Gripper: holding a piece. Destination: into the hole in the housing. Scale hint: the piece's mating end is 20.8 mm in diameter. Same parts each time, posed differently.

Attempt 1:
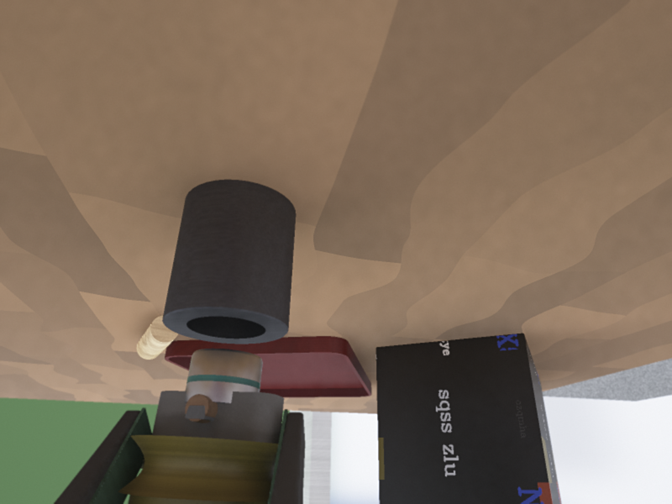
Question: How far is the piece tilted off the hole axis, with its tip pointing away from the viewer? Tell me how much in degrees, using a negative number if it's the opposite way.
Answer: -1

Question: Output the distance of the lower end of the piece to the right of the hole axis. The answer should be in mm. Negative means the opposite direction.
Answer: 1.5

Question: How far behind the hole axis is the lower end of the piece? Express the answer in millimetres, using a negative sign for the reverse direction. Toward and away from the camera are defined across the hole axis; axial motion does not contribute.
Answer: 5.8
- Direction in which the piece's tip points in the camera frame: [0.05, -0.90, 0.43]

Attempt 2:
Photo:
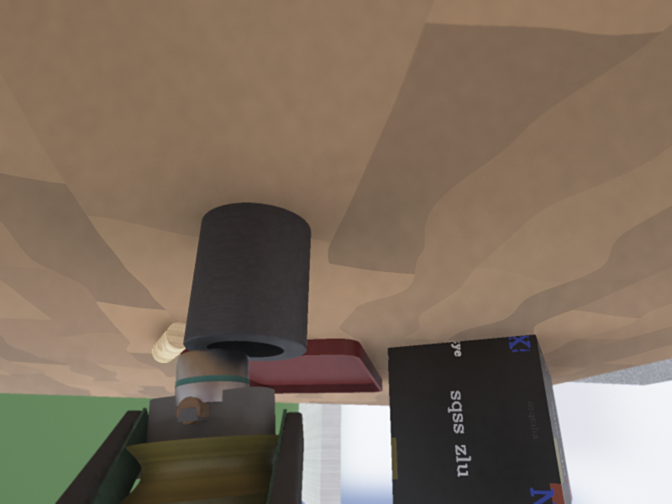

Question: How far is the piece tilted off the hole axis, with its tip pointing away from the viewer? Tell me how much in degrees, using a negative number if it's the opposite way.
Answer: 1

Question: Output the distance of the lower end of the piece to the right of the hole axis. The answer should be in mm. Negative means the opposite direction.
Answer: -9.1

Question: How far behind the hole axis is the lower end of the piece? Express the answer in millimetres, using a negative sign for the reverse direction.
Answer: 2.8
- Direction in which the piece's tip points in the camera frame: [-0.08, -0.91, 0.41]
